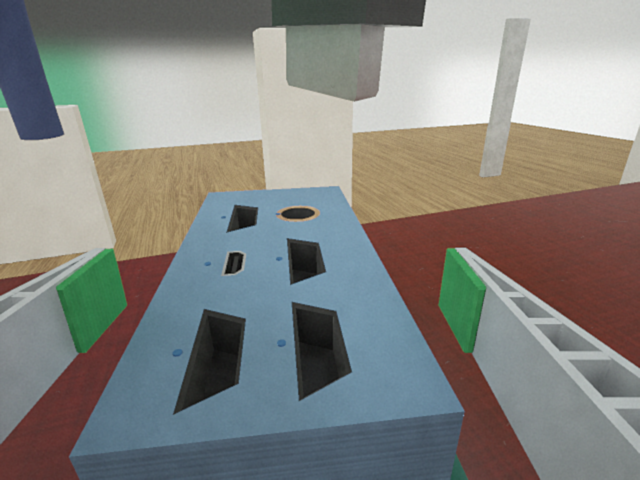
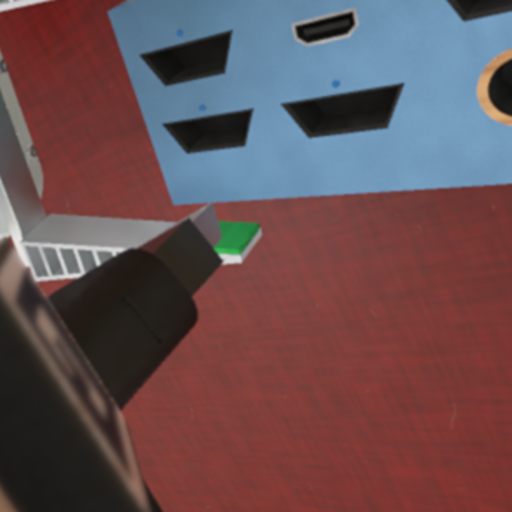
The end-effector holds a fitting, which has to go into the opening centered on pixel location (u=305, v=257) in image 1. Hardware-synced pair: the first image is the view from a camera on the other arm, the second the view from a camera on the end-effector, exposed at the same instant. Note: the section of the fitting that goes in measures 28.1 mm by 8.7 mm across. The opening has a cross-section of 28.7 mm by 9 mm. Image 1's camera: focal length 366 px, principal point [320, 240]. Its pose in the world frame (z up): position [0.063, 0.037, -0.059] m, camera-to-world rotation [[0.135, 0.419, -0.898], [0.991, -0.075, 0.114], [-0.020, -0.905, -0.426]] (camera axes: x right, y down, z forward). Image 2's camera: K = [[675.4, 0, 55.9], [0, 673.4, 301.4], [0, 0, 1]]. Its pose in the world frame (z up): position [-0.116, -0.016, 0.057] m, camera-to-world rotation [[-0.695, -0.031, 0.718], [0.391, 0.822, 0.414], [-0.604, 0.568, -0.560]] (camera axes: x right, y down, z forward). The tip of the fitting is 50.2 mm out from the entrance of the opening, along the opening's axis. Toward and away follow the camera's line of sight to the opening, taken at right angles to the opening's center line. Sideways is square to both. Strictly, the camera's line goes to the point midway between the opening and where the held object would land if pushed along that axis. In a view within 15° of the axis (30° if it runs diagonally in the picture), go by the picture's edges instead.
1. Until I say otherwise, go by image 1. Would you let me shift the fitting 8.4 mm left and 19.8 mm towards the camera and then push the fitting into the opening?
No. That move goes the wrong way. Tilt the fitting's tail end 3° left and 4° away from the camera, pivoting on its tip. Twist it 24° clockwise, as seen from its tail end. Move the fitting 8.4 mm left and 19.8 mm away from the camera. Then slide it straight in.
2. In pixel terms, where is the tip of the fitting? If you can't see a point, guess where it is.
[333, 91]
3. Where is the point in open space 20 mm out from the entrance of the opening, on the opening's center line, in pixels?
[302, 198]
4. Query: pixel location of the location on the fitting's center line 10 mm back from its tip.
[336, 38]
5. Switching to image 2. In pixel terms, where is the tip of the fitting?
[187, 235]
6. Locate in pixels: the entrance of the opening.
[342, 114]
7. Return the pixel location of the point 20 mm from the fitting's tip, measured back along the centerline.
[140, 283]
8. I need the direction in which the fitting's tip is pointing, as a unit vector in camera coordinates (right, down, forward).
[0.63, -0.60, 0.49]
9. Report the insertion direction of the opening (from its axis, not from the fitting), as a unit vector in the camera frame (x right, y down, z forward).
[0.60, -0.57, 0.56]
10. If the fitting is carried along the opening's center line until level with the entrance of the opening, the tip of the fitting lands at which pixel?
[274, 145]
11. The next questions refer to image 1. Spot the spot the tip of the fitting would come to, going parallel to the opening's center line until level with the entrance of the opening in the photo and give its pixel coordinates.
[334, 290]
